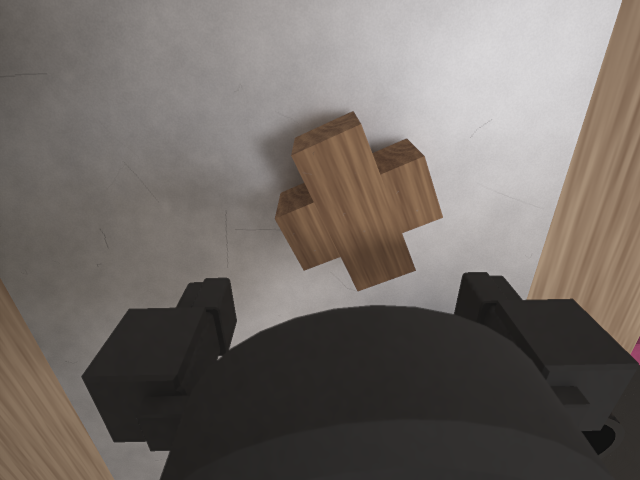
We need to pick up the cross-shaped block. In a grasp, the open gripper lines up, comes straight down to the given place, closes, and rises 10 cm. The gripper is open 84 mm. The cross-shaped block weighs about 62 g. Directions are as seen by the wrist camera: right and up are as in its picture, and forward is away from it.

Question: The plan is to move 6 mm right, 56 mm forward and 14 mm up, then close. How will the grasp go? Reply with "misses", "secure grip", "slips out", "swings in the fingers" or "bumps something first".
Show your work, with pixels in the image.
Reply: Open fingertips: (270, 257) and (427, 253)
Their height above the table: 9 mm
Way in: clear.
The fingers overlap it by 22 mm from their tips.
Width at the pads: 54 mm
Once gripped, the pads press on it about 10° from head-on.
Weight: about 62 g
Center of mass: (355, 204), 31 mm horizontally from the middle of where it's gripped
The pads can hold that.
Answer: secure grip
